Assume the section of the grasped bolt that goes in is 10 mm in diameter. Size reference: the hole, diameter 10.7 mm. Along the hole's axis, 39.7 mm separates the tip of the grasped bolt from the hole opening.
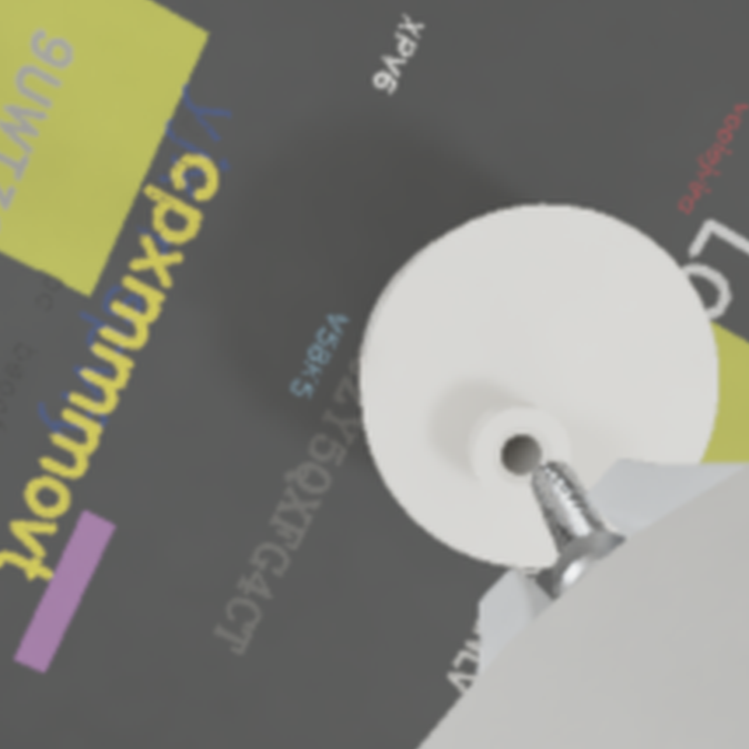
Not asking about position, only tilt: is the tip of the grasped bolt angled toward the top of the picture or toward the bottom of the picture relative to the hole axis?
Up
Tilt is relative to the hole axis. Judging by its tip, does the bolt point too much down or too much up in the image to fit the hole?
up
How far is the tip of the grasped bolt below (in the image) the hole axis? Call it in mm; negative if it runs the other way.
-1
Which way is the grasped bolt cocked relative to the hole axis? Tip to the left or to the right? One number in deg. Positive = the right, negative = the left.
3
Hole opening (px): (522, 456)
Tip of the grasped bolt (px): (553, 481)
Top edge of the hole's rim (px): (523, 434)
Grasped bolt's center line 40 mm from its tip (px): (586, 548)
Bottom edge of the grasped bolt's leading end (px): (552, 503)
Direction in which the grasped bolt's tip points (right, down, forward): [-0.02, -0.34, 0.94]
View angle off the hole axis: 13°
